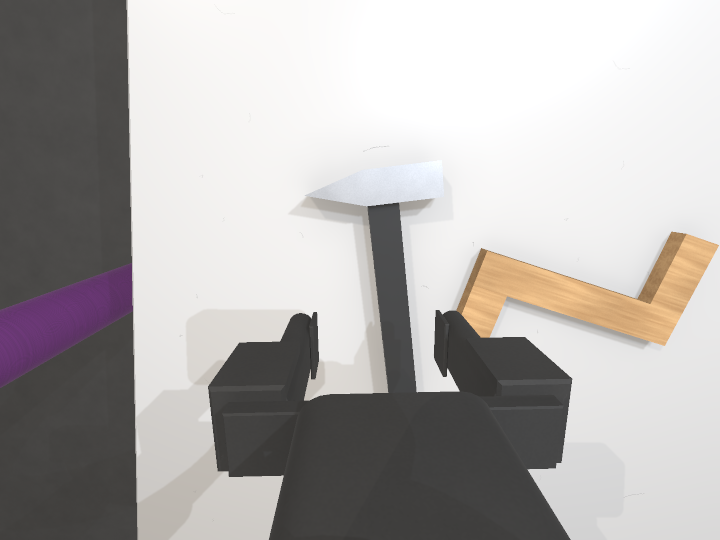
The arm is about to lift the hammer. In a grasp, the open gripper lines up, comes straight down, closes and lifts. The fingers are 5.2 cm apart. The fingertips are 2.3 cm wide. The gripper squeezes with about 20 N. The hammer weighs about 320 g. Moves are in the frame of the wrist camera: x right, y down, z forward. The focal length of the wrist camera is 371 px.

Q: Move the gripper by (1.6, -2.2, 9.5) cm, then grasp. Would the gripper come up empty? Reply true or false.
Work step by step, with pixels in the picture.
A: Open fingertips: (355, 280) and (429, 278)
Their height above the table: 1.4 cm
Way in: clear.
The fingers overlap it by 0.3 cm from their tips.
Width at the pads: 2.2 cm
Once gripped, the pads press on it head-on.
Weight: about 320 g
Center of mass: (386, 198), 5.6 cm horizontally from the middle of where it's gripped
The pads can hold that.
Answer: false

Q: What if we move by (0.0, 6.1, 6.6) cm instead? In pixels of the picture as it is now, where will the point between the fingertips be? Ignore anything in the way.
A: (371, 413)

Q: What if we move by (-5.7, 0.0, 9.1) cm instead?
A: (288, 312)
